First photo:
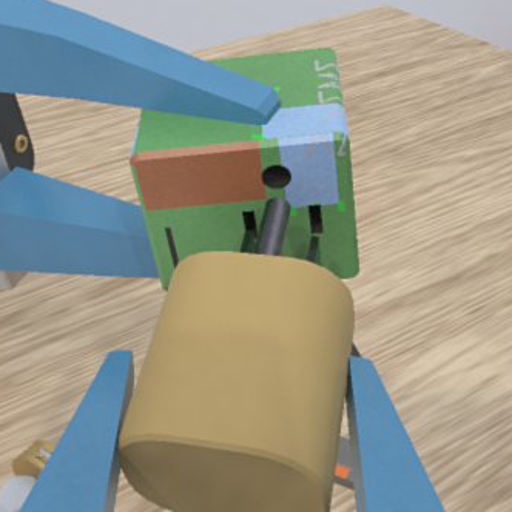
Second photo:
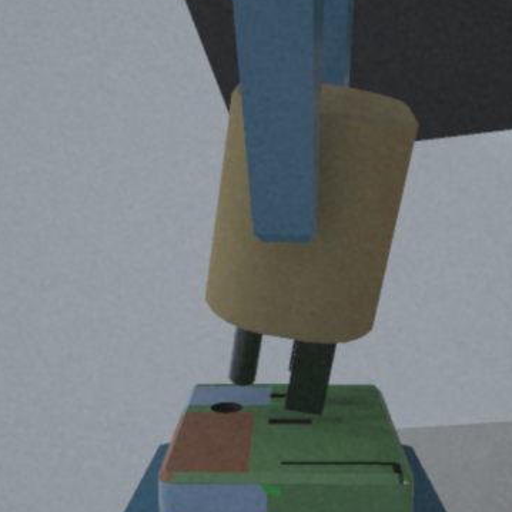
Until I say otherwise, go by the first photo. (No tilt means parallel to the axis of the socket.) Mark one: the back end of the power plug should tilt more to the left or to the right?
right

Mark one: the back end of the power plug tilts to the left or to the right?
left

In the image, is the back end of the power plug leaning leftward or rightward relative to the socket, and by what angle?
Leftward, 11°

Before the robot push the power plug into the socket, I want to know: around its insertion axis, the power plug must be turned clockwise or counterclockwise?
Counterclockwise

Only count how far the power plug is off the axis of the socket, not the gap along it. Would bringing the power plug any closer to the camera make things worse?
No

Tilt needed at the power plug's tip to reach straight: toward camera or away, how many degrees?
Away, 10°

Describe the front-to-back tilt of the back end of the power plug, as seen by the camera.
Leaning away from the camera

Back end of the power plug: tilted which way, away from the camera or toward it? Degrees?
Away from the camera, 10°
